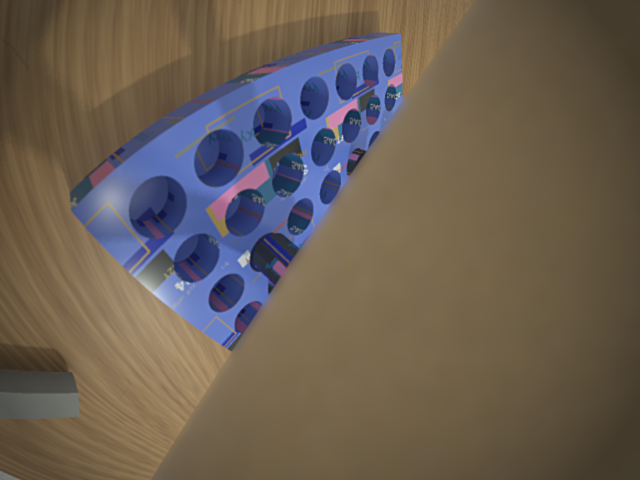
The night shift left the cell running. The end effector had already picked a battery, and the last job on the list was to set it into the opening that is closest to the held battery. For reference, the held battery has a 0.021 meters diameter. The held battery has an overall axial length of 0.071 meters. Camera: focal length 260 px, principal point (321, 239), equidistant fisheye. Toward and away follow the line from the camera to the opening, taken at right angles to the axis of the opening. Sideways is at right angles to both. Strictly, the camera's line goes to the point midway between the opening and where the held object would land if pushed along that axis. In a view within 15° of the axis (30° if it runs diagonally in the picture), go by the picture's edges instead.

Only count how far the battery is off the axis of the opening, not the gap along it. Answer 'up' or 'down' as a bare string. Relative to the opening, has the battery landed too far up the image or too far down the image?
up
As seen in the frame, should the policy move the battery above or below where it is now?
Below
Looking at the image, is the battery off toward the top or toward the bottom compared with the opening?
It's off toward the top of the image.
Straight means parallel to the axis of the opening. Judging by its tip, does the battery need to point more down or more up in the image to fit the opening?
down
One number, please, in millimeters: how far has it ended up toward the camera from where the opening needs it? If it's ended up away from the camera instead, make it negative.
+1.4 mm
